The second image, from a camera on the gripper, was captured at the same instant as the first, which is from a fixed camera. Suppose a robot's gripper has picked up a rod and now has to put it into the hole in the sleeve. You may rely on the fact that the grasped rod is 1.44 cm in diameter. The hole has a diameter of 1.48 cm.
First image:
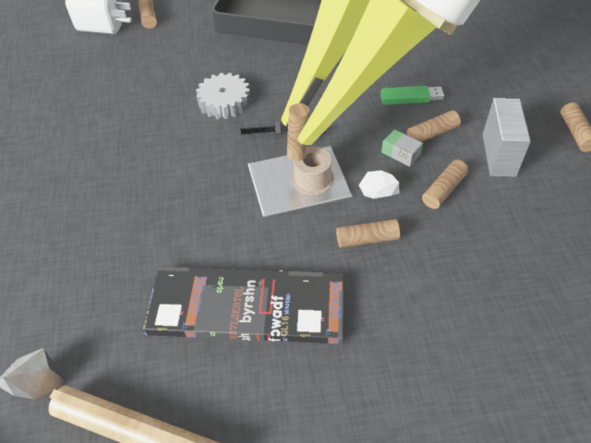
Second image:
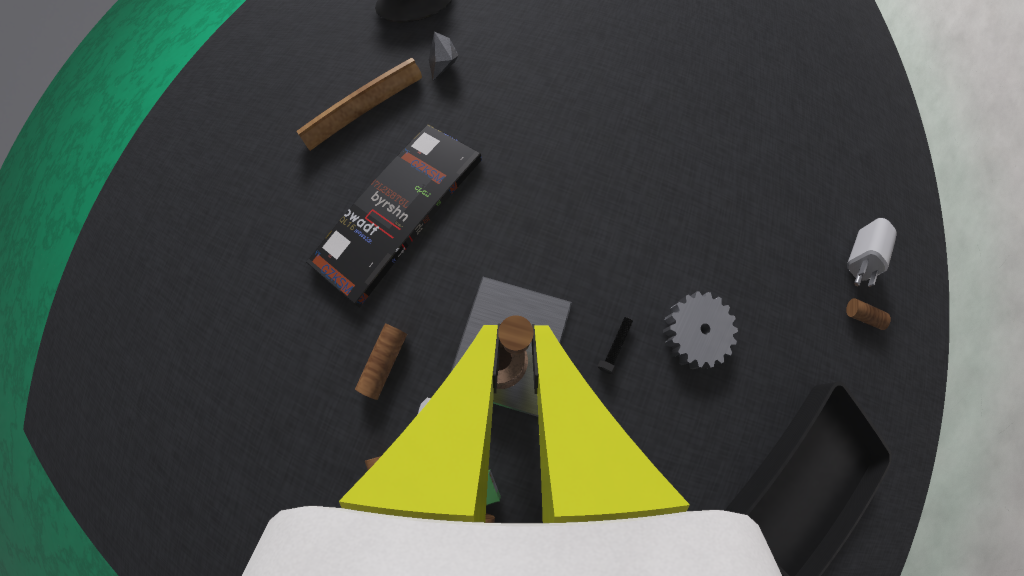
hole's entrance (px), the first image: (312, 159)
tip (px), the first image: (296, 154)
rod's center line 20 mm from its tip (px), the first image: (297, 134)
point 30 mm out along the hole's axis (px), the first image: (312, 130)
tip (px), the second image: (516, 340)
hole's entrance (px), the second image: (497, 356)
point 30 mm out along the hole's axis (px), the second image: (494, 348)
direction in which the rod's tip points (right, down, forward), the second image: [0.01, 0.20, 0.98]
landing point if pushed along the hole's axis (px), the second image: (516, 341)
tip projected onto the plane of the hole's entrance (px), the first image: (296, 156)
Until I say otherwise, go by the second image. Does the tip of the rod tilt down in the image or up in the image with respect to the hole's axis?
up
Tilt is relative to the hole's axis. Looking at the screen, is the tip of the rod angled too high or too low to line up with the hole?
Too high
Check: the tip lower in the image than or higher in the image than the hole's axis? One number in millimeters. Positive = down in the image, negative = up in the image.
-8
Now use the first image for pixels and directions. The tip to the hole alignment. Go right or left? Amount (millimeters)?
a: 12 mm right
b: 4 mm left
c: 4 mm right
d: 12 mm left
a
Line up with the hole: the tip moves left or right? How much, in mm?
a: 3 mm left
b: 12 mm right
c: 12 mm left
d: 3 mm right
b
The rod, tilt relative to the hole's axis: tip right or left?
left
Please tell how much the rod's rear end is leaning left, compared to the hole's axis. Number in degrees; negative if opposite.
-4
